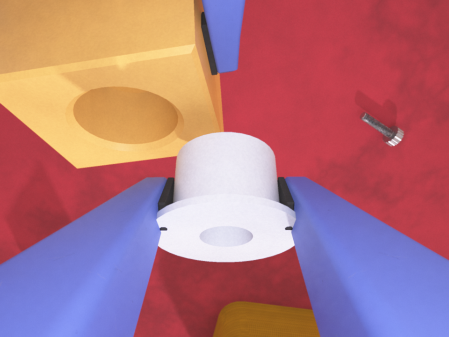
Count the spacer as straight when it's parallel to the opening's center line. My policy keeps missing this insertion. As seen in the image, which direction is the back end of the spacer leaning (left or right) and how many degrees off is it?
Left, 4 degrees
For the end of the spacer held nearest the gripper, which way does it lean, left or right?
left
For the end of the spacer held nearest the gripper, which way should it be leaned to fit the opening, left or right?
right
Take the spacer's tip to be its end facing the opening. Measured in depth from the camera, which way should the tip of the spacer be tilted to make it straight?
Toward the camera
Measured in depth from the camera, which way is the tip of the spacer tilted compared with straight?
Away from the camera
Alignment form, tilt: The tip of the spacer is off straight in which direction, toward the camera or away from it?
The tip is off straight by 6° away from the camera.
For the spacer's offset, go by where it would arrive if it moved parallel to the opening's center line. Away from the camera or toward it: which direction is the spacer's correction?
Toward the camera.
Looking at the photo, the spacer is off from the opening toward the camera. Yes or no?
No
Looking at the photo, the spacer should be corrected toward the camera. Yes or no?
Yes
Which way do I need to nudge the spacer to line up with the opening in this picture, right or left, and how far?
Left, 32.0 mm
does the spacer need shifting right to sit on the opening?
no
